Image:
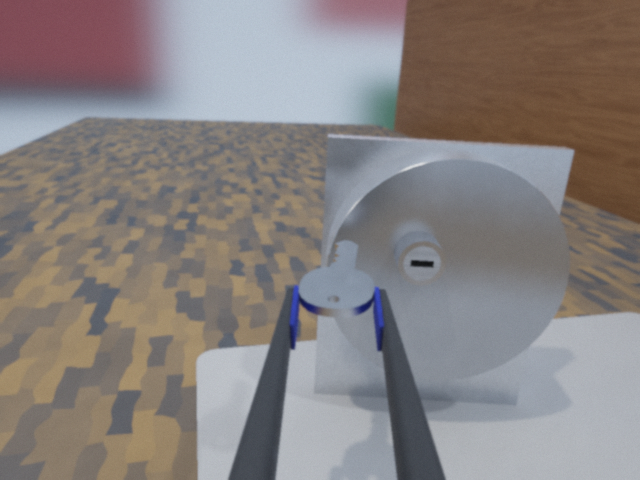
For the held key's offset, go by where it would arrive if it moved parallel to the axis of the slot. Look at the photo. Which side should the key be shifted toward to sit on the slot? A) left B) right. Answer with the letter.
B
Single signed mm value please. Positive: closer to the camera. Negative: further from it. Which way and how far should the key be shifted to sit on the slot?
-17.2
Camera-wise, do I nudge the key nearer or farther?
farther
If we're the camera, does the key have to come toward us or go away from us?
away from us
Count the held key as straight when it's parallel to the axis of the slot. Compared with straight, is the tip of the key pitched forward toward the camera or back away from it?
The tip is pitched forward toward the camera.
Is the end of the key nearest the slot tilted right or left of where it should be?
right
